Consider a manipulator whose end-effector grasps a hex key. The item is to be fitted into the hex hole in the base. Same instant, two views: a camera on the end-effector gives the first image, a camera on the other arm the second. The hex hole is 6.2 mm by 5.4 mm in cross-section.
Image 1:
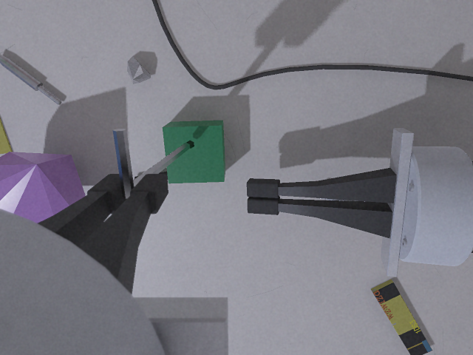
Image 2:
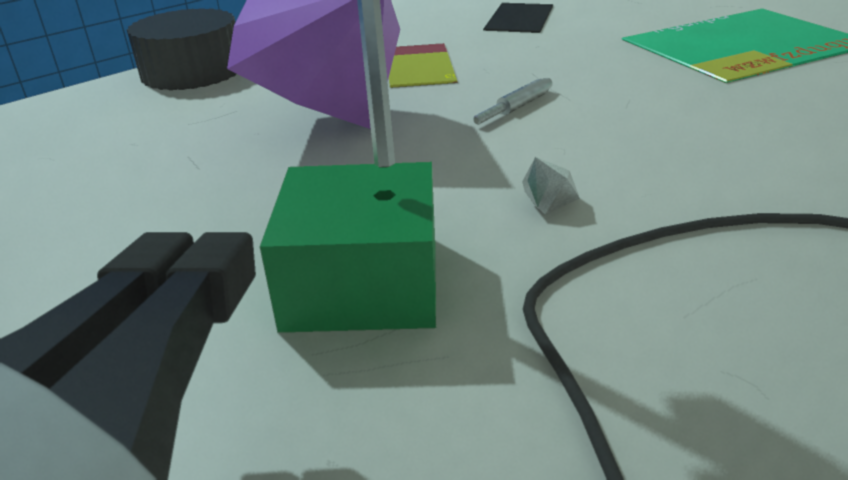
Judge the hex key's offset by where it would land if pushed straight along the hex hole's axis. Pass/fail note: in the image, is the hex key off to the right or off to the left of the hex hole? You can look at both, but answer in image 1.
Off to the left
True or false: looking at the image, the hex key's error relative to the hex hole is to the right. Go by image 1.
False
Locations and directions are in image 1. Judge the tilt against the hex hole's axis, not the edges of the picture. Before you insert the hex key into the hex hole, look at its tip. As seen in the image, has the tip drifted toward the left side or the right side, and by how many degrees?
The right side, 11 degrees
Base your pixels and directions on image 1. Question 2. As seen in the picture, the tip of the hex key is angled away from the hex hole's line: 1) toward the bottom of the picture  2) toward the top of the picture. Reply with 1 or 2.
2
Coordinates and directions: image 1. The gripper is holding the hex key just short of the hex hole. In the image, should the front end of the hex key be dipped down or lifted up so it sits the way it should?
down
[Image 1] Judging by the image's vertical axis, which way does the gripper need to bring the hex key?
Down
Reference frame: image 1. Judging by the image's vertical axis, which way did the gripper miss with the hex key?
Up
